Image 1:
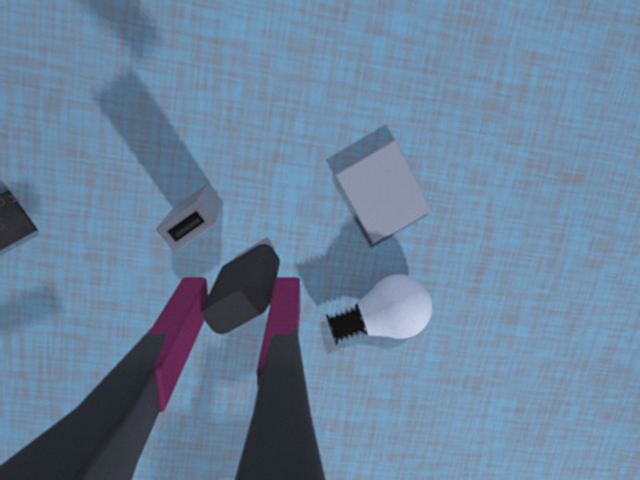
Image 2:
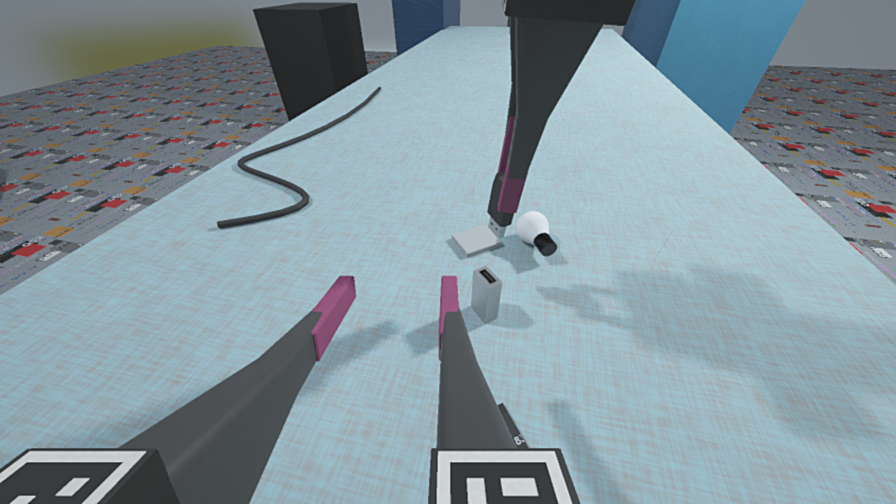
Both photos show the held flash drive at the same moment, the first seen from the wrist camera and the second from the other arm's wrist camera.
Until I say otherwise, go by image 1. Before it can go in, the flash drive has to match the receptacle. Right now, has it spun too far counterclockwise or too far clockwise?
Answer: clockwise

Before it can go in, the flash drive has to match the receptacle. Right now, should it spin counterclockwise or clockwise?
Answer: counterclockwise

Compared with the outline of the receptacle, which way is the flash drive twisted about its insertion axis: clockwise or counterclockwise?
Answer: It's twisted clockwise.

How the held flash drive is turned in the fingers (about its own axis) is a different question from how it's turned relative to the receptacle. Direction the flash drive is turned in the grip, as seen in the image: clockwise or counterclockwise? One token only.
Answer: counterclockwise

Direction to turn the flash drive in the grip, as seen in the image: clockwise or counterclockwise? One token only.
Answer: clockwise

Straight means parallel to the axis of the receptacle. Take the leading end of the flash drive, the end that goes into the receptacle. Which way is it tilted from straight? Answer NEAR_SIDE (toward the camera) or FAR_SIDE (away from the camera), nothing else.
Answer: NEAR_SIDE

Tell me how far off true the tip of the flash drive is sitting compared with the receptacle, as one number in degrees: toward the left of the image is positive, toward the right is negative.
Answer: -5°

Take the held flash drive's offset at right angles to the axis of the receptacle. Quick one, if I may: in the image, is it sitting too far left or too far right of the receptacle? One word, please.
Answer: right

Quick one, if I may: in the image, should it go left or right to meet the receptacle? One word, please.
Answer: left

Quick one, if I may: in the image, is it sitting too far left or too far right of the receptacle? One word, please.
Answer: right
